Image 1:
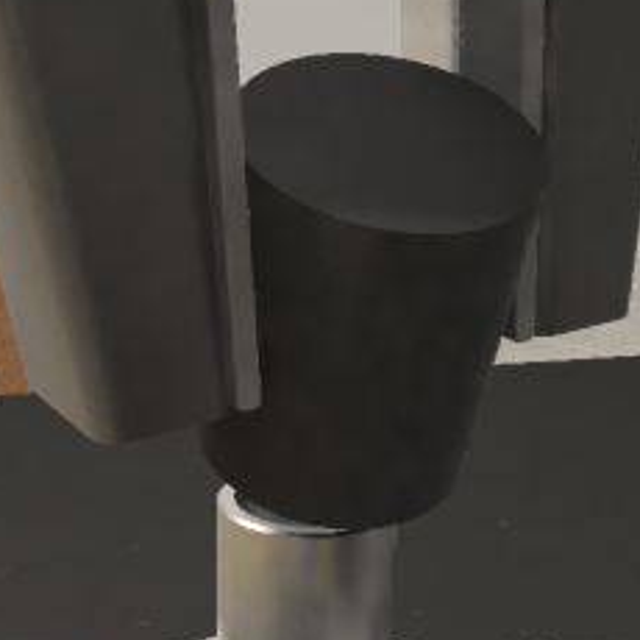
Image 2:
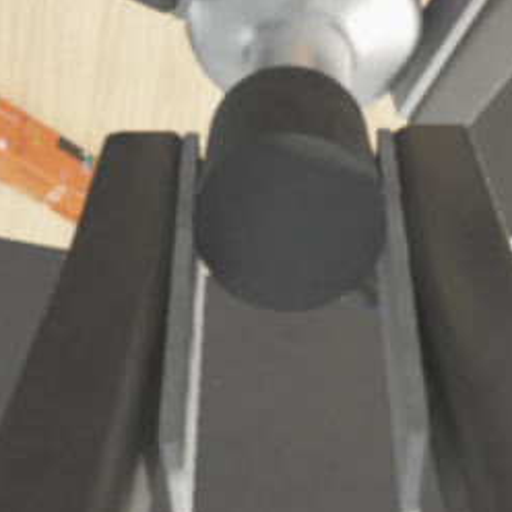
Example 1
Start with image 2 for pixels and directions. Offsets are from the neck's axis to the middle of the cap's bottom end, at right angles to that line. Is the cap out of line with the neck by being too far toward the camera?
Yes

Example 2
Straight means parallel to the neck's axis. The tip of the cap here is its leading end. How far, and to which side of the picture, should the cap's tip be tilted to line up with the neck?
3° to the right

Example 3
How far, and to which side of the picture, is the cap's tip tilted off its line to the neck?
3° to the left

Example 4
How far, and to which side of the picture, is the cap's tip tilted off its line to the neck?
3° to the left

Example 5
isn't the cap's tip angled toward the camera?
no
